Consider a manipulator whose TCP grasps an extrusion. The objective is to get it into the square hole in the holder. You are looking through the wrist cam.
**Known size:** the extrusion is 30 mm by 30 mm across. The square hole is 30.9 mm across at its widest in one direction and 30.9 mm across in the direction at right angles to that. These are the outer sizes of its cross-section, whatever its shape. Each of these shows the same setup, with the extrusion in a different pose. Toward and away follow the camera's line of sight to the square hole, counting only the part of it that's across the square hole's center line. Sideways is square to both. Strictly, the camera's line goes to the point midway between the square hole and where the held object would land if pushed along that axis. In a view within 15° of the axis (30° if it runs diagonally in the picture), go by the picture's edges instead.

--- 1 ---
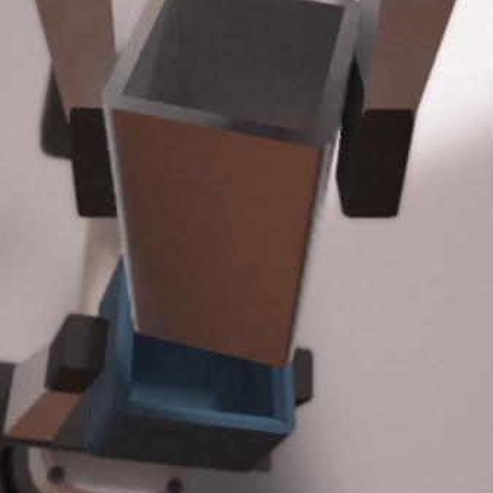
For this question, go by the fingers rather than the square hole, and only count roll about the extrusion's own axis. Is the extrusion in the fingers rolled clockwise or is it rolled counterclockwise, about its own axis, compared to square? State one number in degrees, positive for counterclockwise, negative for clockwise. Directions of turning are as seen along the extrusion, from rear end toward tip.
-15
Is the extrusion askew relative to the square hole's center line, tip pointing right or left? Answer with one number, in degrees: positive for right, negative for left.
16
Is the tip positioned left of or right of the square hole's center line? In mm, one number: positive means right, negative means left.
-2.6
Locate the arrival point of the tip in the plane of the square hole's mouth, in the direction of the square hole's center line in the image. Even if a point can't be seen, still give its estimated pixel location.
[193, 334]
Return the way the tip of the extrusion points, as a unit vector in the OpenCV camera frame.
[-0.02, 0.62, 0.78]
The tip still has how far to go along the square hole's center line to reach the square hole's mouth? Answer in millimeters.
22.7 mm

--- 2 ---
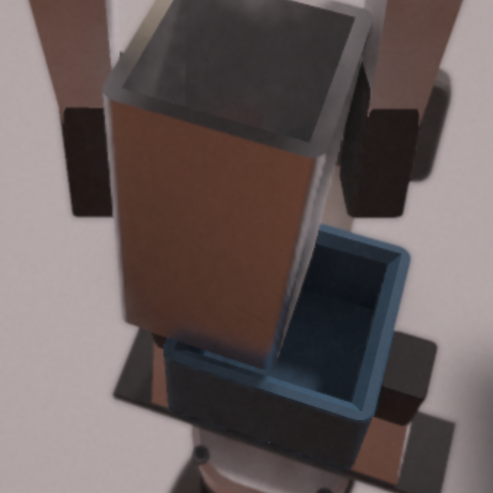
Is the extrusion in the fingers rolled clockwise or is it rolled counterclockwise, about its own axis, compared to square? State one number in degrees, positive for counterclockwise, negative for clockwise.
-19
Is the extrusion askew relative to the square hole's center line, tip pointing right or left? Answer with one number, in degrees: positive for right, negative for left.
-2
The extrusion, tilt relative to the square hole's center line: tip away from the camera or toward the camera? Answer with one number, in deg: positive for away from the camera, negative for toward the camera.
1
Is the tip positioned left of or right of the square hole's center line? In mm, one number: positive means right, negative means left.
-14.0
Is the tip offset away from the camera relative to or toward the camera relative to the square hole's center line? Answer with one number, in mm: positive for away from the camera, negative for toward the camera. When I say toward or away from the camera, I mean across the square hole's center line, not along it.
2.5
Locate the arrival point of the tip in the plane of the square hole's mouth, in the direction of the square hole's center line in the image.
[220, 281]
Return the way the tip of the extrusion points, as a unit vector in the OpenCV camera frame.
[-0.06, 0.61, 0.79]
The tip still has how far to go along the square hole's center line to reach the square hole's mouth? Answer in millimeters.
0.8 mm

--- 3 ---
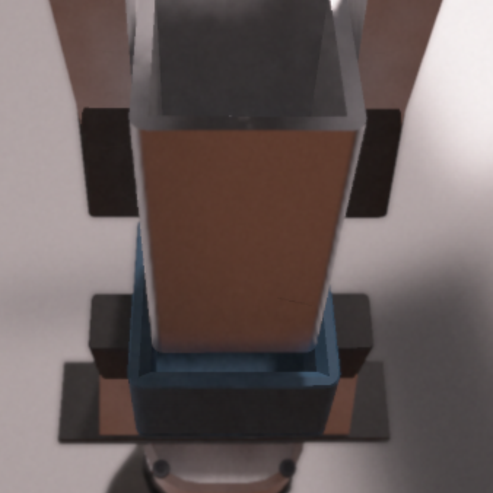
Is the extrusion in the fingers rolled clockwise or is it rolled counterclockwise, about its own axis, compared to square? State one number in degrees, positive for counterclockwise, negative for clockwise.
0
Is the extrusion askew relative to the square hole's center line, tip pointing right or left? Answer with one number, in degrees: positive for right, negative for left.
0
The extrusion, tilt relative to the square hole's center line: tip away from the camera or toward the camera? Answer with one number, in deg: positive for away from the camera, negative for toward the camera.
0
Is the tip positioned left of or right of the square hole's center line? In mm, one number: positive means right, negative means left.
0.0
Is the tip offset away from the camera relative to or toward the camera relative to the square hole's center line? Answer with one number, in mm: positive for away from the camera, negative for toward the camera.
0.0
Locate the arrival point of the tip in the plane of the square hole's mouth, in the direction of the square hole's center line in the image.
[232, 294]
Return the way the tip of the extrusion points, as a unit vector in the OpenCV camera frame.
[-0.02, 0.62, 0.78]
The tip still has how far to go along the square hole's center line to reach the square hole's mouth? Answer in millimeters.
4.8 mm

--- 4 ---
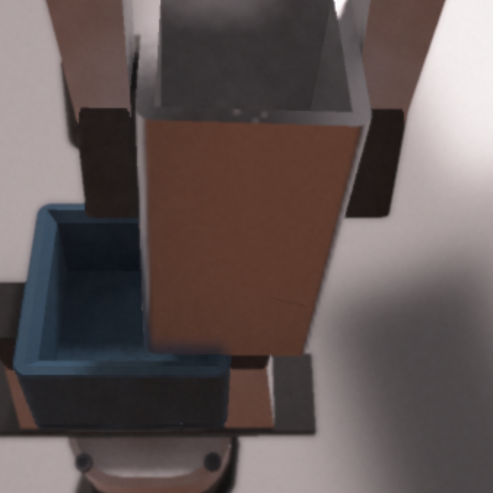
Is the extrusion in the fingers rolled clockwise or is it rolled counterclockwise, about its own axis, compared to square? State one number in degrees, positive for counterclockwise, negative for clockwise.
0
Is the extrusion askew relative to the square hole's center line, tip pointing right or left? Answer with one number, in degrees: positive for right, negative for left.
-2
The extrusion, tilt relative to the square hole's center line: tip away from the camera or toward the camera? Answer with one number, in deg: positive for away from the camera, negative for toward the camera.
-1
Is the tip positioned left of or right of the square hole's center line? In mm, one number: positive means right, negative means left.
18.7
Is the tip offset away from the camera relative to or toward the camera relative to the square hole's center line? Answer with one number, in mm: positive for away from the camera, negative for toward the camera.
-2.2
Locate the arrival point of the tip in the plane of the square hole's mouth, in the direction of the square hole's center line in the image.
[225, 287]
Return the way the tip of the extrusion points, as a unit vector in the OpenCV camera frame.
[-0.05, 0.64, 0.76]
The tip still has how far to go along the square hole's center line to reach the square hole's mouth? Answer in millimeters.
1.1 mm

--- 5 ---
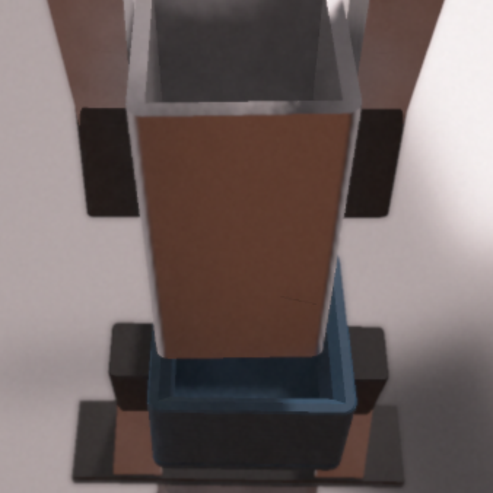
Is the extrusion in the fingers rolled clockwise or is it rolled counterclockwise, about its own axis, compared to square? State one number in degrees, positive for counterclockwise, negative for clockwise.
0
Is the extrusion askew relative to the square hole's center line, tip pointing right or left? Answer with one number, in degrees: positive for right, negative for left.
1
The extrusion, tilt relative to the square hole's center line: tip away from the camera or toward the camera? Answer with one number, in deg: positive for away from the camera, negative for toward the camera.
2
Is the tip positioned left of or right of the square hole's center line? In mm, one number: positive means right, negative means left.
-2.9
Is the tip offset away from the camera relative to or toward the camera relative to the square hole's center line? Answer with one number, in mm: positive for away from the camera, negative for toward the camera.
0.1
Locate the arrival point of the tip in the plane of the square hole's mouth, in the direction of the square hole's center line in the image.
[236, 321]
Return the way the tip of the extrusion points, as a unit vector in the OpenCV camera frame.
[0.01, 0.67, 0.75]
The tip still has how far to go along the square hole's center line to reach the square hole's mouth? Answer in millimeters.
11.5 mm

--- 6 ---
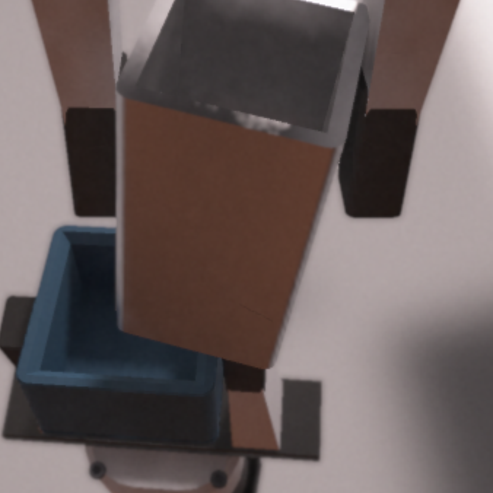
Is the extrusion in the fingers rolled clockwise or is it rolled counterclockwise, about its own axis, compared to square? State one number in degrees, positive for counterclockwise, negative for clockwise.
-14
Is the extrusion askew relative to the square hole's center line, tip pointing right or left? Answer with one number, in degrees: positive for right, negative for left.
-7
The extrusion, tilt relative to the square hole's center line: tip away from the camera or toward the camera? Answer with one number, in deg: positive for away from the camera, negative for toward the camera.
2
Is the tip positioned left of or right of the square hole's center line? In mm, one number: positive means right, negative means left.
17.3
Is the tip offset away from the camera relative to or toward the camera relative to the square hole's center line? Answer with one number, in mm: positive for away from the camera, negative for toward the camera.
-6.7
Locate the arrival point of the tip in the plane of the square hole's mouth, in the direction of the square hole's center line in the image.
[215, 318]
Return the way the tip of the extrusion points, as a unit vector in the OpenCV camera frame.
[-0.09, 0.63, 0.77]
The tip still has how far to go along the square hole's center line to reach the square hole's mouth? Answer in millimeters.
13.2 mm

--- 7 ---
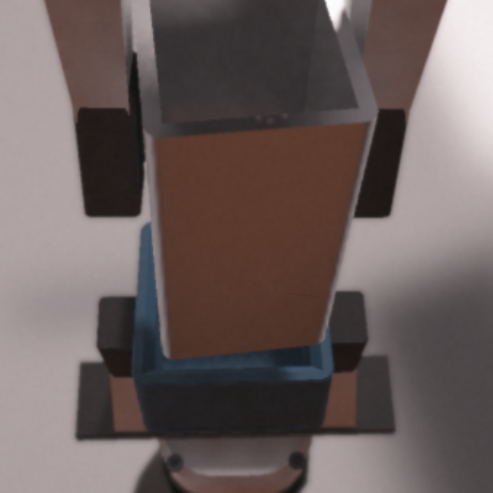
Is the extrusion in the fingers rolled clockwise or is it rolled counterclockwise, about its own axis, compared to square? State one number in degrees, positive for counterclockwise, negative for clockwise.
6
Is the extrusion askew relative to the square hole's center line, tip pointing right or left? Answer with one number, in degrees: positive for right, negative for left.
-2
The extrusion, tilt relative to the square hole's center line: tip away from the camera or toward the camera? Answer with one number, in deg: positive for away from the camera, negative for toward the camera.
0
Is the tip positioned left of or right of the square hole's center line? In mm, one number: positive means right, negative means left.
0.9
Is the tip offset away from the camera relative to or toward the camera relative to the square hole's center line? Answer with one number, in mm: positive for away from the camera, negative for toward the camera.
-4.3
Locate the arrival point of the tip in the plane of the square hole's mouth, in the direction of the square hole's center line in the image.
[235, 312]
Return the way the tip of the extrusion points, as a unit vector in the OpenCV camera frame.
[-0.02, 0.62, 0.78]
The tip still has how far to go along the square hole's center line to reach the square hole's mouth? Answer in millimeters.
12.1 mm

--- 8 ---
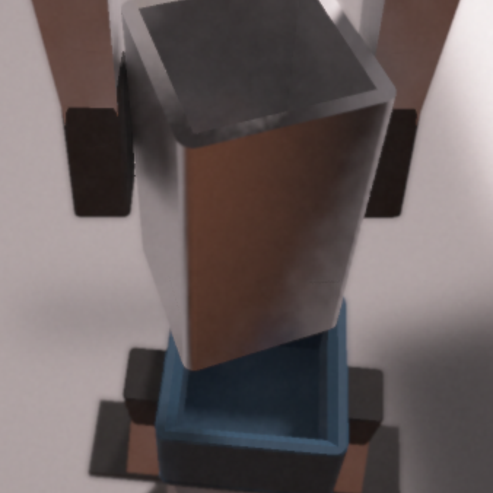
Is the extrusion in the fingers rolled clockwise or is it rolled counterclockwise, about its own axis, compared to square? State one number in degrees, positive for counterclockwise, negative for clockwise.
19
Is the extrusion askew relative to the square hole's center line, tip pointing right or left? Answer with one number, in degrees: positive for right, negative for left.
0
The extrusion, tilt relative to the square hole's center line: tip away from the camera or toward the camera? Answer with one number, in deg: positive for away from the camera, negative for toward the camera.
1
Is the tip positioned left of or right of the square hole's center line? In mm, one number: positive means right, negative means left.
-5.2
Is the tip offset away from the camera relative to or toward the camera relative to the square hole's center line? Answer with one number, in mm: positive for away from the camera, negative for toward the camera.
1.6
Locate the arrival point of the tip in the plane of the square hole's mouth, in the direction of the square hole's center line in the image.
[232, 351]
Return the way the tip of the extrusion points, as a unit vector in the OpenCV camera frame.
[-0.02, 0.63, 0.78]
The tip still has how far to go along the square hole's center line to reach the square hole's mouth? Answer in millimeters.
27.0 mm
